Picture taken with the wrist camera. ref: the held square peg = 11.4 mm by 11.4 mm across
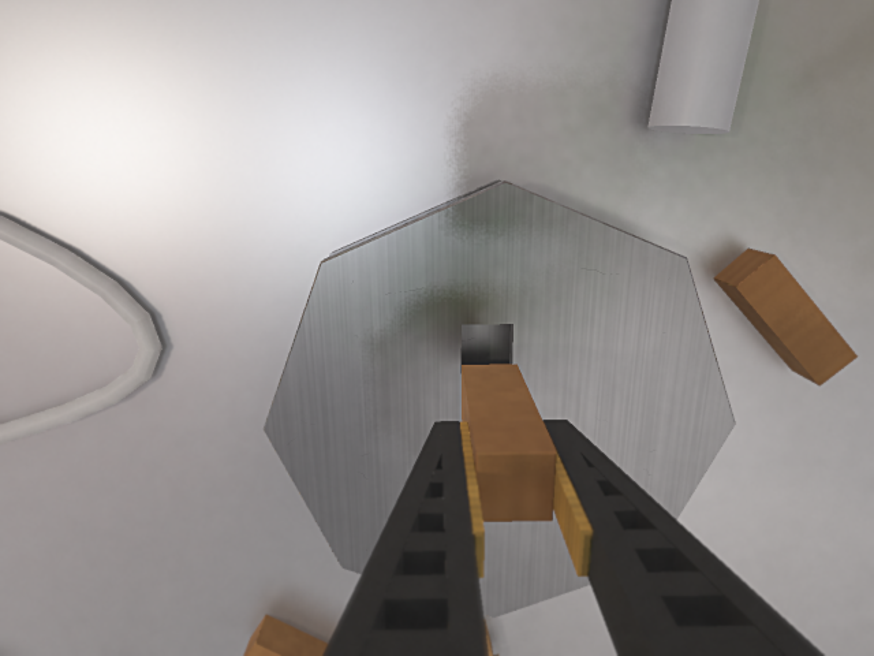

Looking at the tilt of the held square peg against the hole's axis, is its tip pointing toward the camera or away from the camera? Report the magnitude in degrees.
0°
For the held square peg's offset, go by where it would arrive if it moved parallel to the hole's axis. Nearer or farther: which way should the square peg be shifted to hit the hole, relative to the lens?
Nearer
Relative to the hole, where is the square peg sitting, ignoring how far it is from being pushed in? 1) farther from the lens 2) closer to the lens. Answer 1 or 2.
1
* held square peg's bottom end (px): (488, 389)
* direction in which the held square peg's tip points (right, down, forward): [0.00, -0.29, 0.96]
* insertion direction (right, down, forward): [0.00, -0.29, 0.96]
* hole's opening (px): (487, 349)
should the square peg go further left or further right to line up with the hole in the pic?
further right
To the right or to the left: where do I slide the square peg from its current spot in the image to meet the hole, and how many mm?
To the right, 2.2 mm
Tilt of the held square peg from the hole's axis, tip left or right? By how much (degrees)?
0°
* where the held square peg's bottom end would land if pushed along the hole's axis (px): (480, 359)
